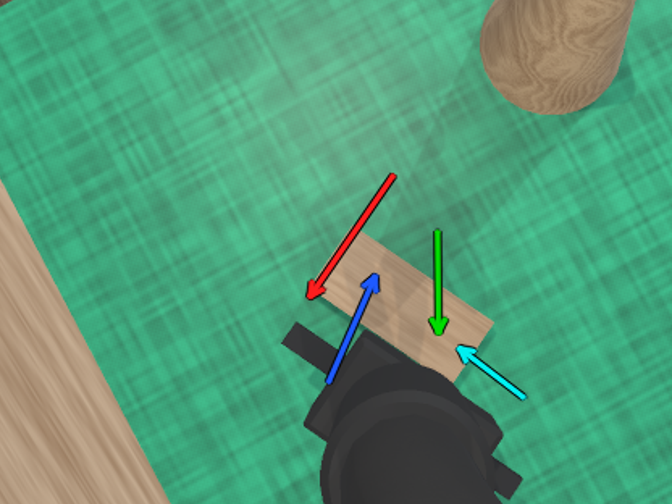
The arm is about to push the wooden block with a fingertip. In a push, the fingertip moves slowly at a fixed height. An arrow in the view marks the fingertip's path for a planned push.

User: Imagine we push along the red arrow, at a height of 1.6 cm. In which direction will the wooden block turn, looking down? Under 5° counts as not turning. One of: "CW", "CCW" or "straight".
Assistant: CCW
